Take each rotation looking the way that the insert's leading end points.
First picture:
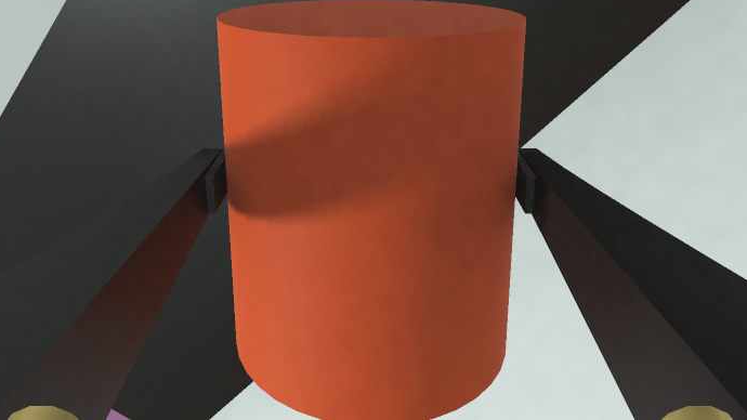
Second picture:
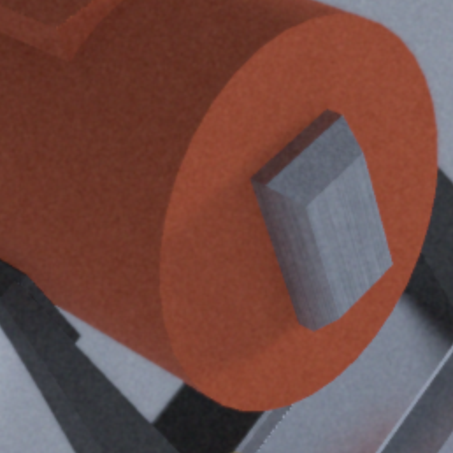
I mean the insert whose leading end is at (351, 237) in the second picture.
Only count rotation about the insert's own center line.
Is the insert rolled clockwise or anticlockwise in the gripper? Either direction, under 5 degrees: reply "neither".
anticlockwise
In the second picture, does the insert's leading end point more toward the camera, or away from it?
toward
